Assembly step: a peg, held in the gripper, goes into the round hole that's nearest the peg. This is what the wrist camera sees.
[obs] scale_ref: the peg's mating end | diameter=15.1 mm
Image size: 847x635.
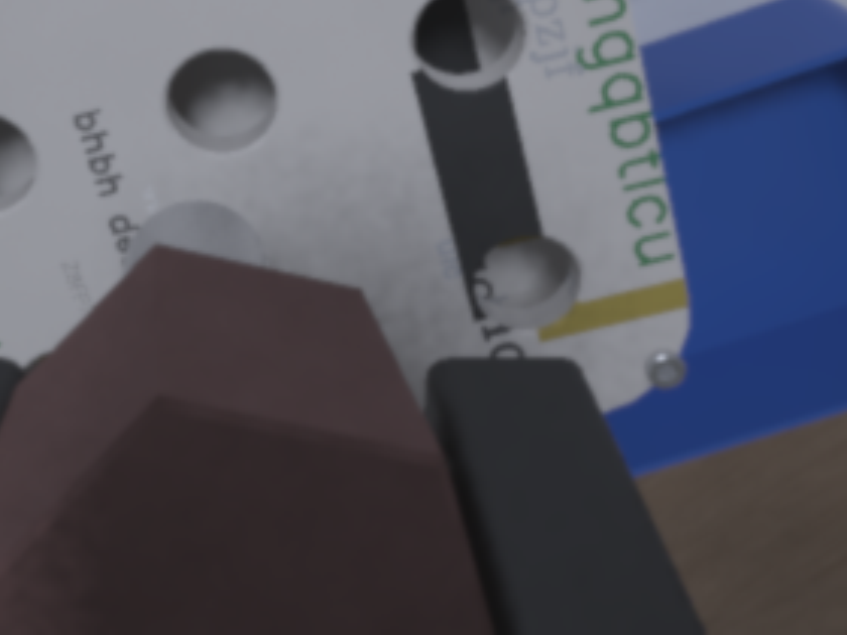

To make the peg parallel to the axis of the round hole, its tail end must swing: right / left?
left
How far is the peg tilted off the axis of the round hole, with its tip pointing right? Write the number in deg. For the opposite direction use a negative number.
-3
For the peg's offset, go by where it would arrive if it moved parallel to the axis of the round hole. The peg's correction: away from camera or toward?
Toward the camera.
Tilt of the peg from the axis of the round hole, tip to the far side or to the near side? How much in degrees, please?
far side, 11°
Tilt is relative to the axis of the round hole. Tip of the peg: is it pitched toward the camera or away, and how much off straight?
Away, 11°
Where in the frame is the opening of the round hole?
[221, 103]
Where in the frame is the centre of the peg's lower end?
[195, 266]
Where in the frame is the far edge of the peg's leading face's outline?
[194, 324]
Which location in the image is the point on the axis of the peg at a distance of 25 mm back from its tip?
[207, 371]
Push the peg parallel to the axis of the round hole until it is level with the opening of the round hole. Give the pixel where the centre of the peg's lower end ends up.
[202, 115]
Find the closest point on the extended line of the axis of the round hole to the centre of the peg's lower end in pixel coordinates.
[220, 251]
